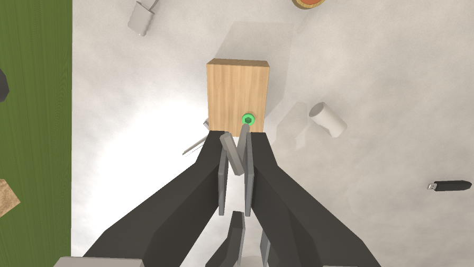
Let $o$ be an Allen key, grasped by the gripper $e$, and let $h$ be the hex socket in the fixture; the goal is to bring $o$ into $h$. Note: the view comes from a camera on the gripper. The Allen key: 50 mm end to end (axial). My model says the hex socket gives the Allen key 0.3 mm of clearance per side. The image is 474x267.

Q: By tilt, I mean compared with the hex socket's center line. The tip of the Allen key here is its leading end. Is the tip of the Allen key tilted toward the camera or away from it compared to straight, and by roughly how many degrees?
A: Away from the camera, 3°

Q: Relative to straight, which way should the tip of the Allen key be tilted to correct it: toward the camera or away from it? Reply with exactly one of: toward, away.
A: toward

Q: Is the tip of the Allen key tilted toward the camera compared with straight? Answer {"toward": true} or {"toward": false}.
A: {"toward": false}

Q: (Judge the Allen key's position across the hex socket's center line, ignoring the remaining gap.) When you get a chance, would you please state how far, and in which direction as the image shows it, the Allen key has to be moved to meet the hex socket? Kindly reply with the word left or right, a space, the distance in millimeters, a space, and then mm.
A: right 1.4 mm

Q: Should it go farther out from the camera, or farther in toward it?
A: Farther out from the camera, 8.2 mm.

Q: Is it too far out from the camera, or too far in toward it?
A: Too far in toward the camera, 8.2 mm.

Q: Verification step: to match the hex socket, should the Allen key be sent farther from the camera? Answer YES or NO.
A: YES

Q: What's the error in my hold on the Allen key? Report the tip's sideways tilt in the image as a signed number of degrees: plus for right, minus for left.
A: 3°
